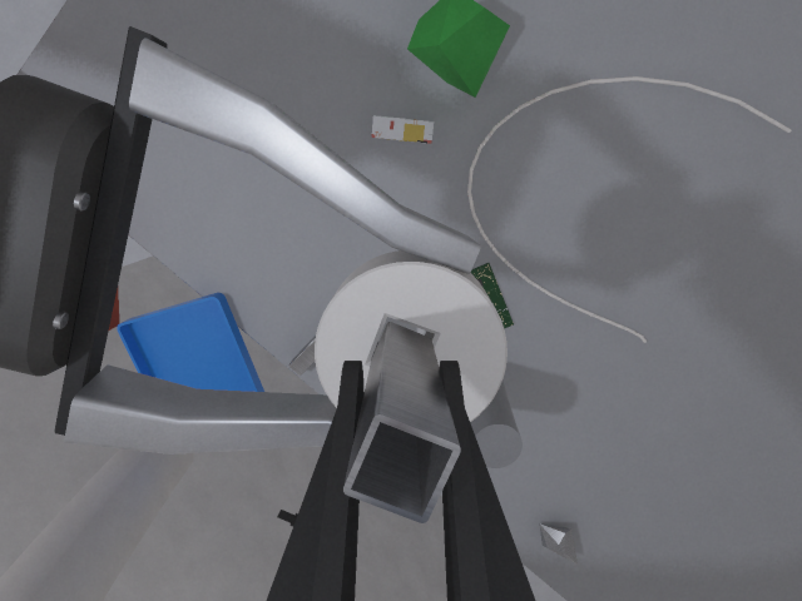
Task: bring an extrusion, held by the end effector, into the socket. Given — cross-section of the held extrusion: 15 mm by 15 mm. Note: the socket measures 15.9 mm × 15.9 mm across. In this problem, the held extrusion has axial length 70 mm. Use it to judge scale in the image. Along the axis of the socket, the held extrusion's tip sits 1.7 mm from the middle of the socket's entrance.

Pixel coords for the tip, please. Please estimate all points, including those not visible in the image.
(401, 351)
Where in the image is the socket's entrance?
(402, 349)
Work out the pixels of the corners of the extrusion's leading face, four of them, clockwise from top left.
(388, 320), (433, 338), (414, 381), (369, 364)
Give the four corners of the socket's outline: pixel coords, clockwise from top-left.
(387, 317), (435, 335), (416, 379), (370, 362)
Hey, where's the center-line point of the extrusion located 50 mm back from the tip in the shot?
(401, 419)
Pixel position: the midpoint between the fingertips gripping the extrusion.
(400, 367)
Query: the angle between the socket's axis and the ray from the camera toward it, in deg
22°
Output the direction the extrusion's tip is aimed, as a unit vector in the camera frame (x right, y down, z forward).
[0.00, -0.17, 0.99]
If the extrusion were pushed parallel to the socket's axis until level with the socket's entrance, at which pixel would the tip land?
(401, 349)
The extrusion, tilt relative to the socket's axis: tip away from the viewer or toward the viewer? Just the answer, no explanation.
away
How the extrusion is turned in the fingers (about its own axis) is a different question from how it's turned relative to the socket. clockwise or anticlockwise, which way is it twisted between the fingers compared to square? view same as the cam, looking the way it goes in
clockwise
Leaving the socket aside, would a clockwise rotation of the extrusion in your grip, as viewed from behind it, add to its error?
Yes
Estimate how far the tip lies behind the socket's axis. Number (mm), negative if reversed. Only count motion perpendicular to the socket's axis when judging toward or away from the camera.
0.1
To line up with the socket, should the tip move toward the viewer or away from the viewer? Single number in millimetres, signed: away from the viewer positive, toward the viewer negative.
-0.1
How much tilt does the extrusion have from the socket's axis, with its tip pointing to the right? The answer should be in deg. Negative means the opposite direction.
-1
